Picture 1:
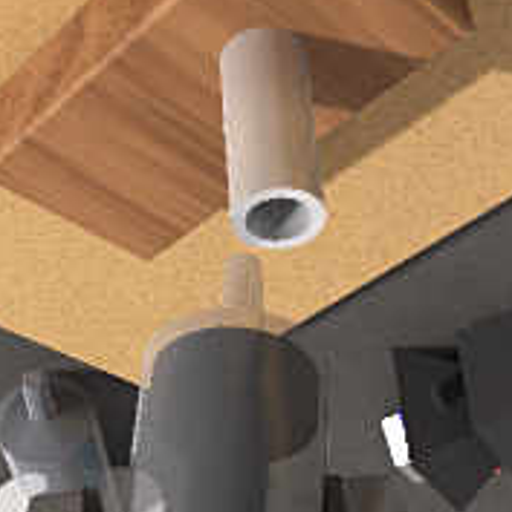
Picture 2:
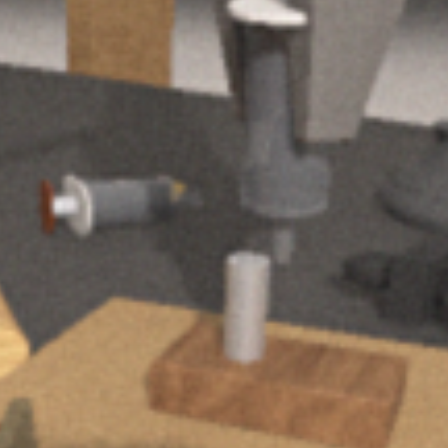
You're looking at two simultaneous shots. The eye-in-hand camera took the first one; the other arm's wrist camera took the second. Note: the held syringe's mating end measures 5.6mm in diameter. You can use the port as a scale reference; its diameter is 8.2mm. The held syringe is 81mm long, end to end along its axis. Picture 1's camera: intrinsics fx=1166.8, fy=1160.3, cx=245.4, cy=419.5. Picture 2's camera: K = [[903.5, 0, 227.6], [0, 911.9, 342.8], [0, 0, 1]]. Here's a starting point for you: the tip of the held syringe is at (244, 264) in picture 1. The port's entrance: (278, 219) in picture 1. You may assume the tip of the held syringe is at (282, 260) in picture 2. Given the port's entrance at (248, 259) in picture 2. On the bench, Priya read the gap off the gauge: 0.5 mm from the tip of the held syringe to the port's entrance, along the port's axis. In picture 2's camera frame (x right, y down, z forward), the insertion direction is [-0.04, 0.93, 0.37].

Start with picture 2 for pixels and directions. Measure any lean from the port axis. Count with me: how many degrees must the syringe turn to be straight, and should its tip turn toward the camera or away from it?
8.3 degrees, toward the camera.

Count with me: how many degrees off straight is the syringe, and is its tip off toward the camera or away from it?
8.3 degrees, away from the camera.
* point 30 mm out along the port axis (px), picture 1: (299, 435)
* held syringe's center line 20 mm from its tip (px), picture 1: (234, 391)
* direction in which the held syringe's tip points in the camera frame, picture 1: [0.05, -0.82, 0.57]
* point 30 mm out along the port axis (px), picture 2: (254, 147)
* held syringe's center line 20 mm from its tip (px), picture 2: (285, 188)
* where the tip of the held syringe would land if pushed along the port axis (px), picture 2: (282, 261)
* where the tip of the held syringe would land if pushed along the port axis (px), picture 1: (243, 261)
